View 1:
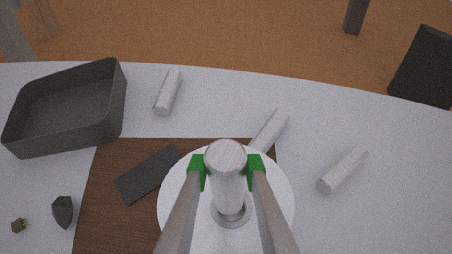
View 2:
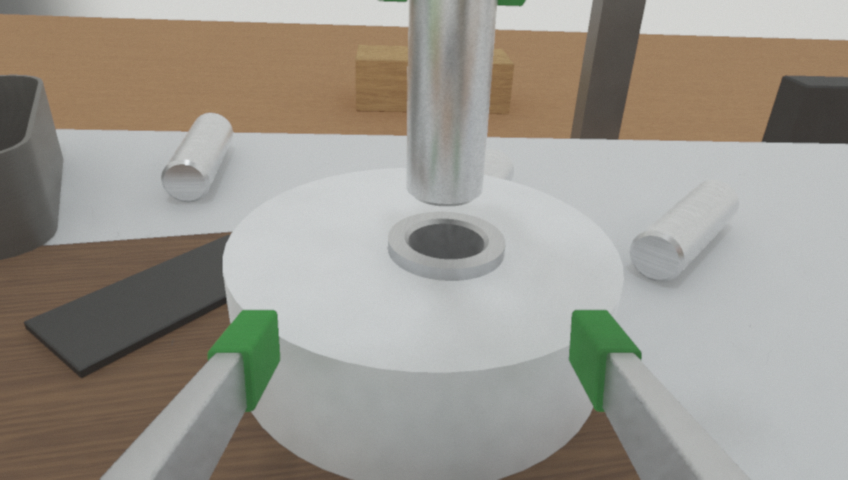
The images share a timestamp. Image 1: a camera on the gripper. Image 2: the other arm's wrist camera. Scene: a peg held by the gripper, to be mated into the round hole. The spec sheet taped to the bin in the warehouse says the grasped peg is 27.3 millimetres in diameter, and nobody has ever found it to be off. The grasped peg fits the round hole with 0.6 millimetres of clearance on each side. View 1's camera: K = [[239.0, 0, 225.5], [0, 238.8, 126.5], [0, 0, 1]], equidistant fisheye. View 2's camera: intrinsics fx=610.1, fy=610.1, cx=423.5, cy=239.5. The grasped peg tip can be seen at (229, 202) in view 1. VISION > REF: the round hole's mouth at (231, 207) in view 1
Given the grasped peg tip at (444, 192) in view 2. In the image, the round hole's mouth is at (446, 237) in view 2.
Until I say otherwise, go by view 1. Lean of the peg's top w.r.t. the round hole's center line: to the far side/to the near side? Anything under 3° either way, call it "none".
none
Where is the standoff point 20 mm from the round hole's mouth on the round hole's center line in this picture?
(231, 201)
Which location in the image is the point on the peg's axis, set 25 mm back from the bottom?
(228, 192)
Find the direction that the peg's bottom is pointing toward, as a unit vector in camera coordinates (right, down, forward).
[0.04, 0.60, 0.80]
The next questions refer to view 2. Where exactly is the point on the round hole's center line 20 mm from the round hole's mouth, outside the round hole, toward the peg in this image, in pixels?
(449, 188)
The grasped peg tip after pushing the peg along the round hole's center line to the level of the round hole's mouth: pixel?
(441, 238)
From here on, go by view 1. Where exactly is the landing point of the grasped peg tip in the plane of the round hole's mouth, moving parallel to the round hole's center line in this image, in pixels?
(229, 207)
